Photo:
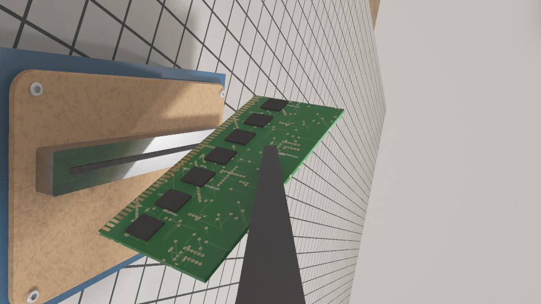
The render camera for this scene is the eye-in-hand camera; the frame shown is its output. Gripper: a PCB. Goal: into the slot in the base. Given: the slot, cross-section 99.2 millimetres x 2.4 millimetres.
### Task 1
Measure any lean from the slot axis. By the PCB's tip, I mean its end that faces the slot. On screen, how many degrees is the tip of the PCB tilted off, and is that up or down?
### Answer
3°, up
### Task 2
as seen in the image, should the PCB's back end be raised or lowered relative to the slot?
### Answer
it should be raised.
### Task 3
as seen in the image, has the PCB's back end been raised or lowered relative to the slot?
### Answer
it's been lowered.
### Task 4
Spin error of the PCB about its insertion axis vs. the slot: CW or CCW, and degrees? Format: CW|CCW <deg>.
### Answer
CCW 29
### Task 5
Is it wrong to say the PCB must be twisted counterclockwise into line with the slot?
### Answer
Yes
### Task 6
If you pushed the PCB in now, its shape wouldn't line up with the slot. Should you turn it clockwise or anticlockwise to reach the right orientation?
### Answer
Turn it clockwise.
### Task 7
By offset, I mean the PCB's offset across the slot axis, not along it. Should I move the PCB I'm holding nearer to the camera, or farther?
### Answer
I should move it nearer.
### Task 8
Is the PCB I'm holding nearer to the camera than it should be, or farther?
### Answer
It's farther than it should be.
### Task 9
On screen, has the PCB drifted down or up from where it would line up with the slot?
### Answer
Up
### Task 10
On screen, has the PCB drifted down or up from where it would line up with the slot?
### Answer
Up
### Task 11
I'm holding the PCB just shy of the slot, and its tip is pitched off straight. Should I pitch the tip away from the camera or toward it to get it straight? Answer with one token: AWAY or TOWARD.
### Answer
TOWARD
